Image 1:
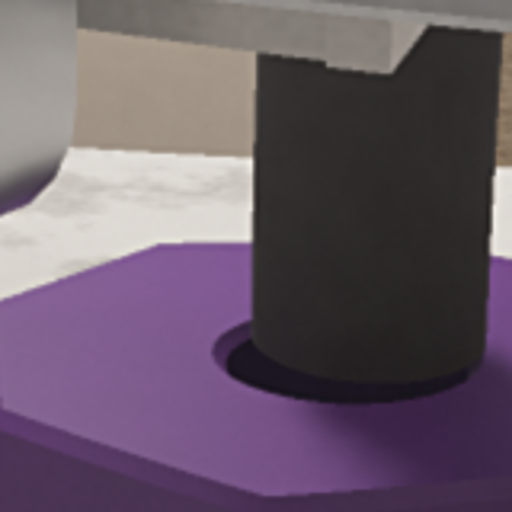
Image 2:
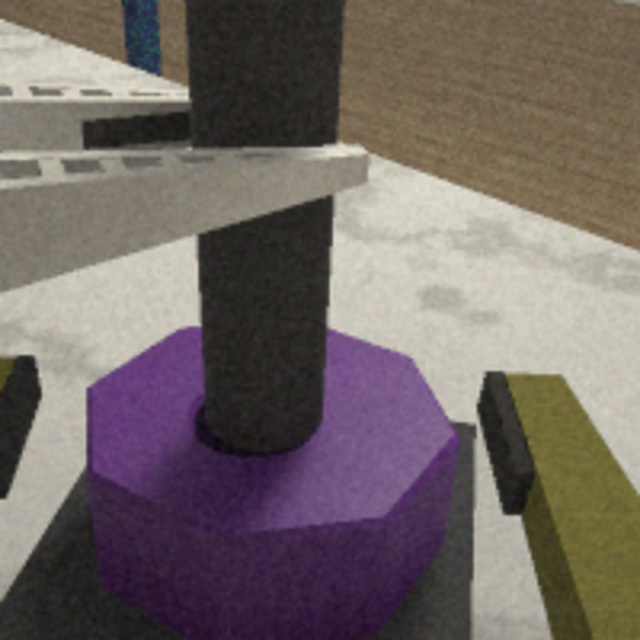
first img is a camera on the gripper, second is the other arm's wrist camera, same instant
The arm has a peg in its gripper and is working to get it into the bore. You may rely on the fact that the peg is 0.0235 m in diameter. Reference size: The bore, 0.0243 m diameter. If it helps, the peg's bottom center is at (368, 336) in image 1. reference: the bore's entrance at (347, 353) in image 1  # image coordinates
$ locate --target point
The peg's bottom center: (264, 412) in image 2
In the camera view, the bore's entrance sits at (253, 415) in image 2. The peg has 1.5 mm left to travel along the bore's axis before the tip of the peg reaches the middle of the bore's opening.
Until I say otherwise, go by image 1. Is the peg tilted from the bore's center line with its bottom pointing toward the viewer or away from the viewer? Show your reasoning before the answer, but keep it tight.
If it were straight, the peg would be seen about 70° from end-on
It's seen about 68° from end-on
Its top leans 70 - 68 = 2° toward the viewer, so its bottom points away from the viewer
Answer: away
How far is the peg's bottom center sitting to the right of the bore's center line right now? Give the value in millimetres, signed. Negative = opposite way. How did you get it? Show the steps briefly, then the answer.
Bottom at (368, 336), bore at (347, 353)
Gap along the axis ≈ 1.5 mm
Pushed straight in, it lands at (368, 350)
Its miss has a component of 21.4 px to the right
Scale that way ≈ 10.05 px/mm
Offset = 21.4 / 10.05 = 2.1 mm
Answer: +2.1
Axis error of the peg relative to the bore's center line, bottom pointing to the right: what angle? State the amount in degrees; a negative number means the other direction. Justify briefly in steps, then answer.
Bottom at (368, 336)
20 mm back along its center line: (375, 144)
If it were straight, that would be at (370, 142)
The difference has a component of 4.3 px to the right
At about 10.31 px/mm, that's 4.3 / 10.31 = 0.4 mm
Its top leans asin(0.4 / 20) = 1° that way, so its bottom points to the left
Answer: -1
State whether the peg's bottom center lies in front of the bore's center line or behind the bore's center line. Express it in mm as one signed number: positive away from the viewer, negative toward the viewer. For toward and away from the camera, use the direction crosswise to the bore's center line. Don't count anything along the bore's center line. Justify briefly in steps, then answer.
Image 1: bottom at (368, 336), bore at (347, 353)
Image 2: bottom at (264, 412), bore at (253, 415)
Let g be the gap along the axis, d the offset away from image 1's camera, and s the offset to the right in image 1
s ≈ 2.1 mm
In image 1 it looks 1.7 mm out along the axis: 0.93 g + 0.36 d = 1.7
In image 2 it looks 2.1 mm across the axis (right is positive): 0.76 d + 0.66 s = 2.1
Solving: g = 1.5 mm, d = 0.9 mm
Answer: +0.9
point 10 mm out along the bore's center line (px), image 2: (253, 374)
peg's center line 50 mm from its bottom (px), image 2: (264, 174)
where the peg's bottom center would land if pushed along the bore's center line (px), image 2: (264, 418)
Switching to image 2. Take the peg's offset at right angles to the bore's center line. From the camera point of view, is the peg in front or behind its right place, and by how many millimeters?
In front, 1.0 mm
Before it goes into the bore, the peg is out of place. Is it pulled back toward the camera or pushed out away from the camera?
Pulled back
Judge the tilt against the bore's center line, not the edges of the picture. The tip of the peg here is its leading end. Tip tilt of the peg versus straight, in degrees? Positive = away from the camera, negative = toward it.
+2°
